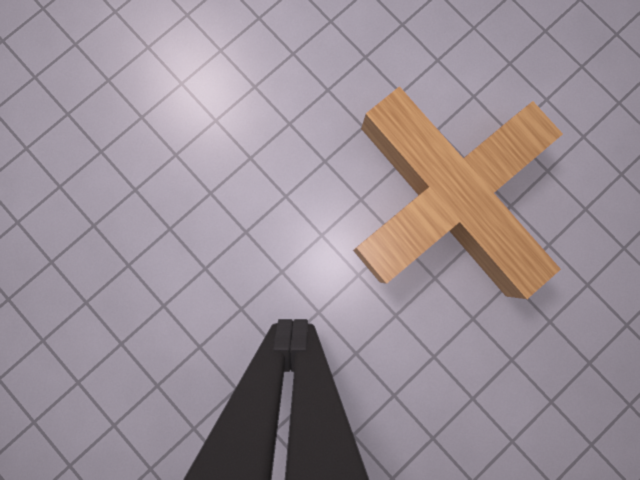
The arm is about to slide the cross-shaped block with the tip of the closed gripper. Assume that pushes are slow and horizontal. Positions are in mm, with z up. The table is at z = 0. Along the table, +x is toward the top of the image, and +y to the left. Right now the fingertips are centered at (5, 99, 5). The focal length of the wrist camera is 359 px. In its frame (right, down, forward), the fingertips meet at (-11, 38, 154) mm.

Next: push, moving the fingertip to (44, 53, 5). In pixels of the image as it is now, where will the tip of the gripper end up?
(397, 239)

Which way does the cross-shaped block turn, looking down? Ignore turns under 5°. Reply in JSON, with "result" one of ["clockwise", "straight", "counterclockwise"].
{"result": "straight"}

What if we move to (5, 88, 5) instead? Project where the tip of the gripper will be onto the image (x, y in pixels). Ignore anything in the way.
(319, 329)
